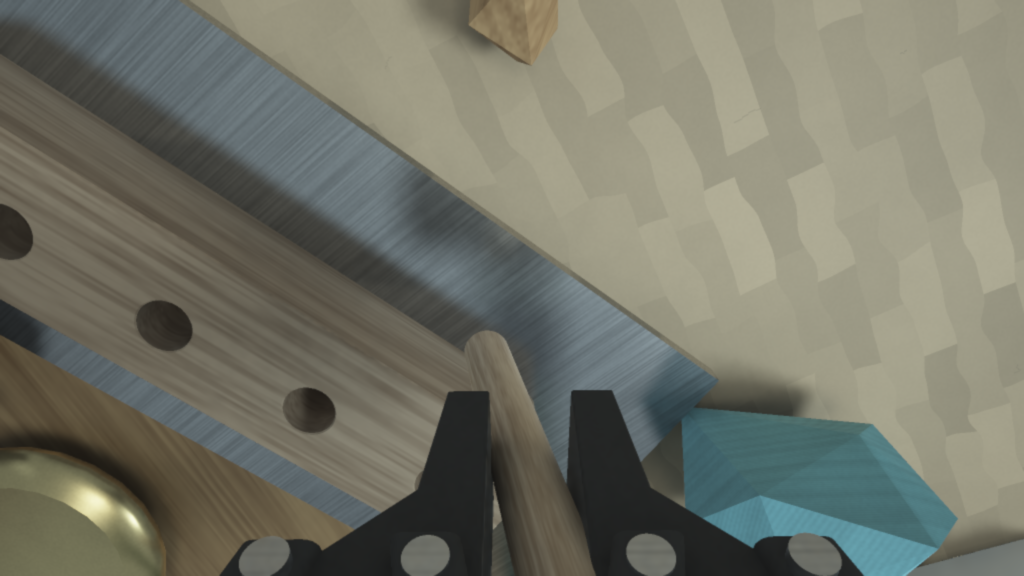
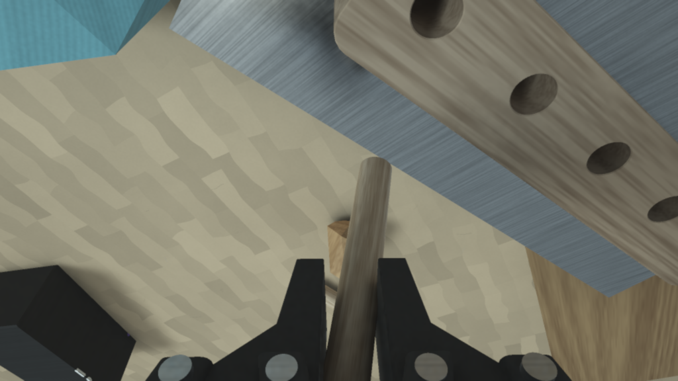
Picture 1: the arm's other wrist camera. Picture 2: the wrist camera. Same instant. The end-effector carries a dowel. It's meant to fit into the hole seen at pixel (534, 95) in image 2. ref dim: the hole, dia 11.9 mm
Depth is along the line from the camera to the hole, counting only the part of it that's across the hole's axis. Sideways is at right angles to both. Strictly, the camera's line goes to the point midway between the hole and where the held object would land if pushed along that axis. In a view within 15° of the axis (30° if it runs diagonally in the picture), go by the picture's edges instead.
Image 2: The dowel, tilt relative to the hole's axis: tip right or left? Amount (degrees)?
10 degrees right
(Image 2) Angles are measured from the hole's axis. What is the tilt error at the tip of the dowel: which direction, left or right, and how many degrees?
Right, 10°
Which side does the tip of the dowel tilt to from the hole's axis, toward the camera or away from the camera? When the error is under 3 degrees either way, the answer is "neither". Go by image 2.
neither
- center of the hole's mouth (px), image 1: (308, 411)
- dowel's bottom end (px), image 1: (486, 351)
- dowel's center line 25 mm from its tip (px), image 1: (504, 407)
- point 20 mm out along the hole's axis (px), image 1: (276, 466)
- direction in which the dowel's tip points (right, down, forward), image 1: [-0.15, -0.28, 0.95]
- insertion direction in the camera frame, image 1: [0.01, -0.36, 0.93]
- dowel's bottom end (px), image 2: (375, 168)
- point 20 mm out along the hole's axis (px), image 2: (566, 139)
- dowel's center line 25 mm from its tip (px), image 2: (365, 240)
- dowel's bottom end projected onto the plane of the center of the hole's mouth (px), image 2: (374, 153)
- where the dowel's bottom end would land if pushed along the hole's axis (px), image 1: (487, 336)
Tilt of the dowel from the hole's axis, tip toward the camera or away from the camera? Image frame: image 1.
away
